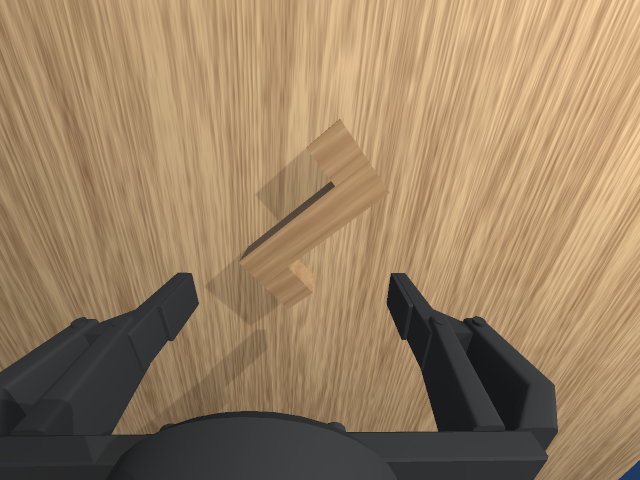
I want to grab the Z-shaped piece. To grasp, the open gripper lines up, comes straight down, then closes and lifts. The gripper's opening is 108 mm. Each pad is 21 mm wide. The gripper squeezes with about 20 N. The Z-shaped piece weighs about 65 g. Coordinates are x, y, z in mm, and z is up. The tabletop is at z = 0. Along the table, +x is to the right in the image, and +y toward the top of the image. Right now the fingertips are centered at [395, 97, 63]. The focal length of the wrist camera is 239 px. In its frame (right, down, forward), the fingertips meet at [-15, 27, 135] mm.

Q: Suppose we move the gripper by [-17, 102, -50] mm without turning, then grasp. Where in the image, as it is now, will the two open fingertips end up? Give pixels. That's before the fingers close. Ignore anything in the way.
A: [170, 91] and [355, 94]

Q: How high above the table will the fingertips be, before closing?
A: 13 mm

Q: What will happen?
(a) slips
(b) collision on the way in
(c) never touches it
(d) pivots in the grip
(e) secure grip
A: c

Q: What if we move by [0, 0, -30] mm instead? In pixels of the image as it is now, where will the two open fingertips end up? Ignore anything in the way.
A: [216, 263] and [376, 263]

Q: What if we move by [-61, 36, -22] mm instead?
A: [94, 215] and [280, 216]

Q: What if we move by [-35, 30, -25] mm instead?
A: [146, 223] and [324, 224]

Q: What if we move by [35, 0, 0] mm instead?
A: [258, 288] and [449, 288]

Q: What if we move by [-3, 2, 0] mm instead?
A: [190, 285] and [384, 285]

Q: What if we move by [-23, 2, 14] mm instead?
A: [135, 302] and [350, 302]

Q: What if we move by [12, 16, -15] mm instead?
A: [222, 251] and [403, 251]
